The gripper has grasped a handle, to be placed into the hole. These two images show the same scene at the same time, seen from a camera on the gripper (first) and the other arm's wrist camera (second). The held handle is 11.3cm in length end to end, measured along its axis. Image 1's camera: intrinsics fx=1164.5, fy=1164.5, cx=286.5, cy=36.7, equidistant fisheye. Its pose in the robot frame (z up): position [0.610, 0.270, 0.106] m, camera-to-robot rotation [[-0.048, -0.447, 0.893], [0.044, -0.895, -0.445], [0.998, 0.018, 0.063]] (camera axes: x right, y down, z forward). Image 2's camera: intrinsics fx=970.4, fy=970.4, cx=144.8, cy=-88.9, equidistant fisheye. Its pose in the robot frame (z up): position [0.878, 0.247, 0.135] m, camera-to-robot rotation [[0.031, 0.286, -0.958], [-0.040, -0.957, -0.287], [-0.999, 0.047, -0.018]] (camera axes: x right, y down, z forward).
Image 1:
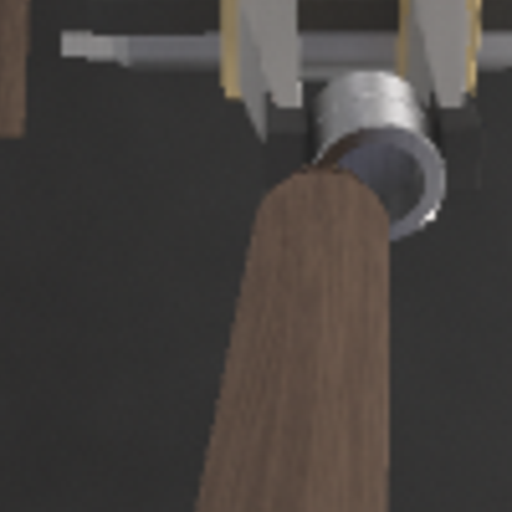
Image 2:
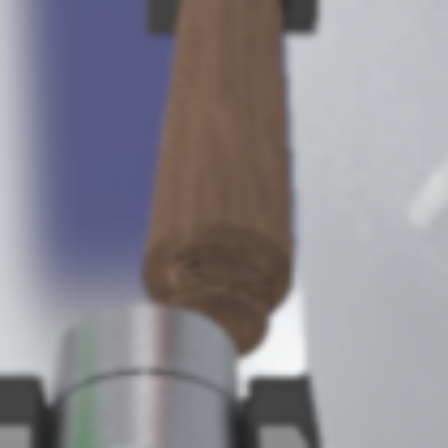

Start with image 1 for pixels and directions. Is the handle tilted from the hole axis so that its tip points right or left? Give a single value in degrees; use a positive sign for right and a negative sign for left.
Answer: 5
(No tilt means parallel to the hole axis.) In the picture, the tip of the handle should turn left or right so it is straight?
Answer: left
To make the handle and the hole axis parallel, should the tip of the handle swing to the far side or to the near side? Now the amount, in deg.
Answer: near side, 1°
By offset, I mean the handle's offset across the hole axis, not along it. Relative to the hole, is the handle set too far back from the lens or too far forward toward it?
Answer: Too far forward toward the lens, 1.8 mm.
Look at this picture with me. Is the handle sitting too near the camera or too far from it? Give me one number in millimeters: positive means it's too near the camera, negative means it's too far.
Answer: +1.8 mm
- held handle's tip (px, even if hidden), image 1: [325, 201]
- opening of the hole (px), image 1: [377, 185]
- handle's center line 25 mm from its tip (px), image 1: [317, 279]
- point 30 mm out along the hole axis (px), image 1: [393, 277]
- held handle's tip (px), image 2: [215, 330]
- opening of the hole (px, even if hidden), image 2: [145, 365]
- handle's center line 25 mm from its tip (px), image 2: [221, 217]
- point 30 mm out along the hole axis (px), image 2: [145, 224]
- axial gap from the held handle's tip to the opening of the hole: 6.2 mm
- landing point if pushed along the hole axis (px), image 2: [217, 363]
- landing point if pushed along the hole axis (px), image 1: [323, 184]
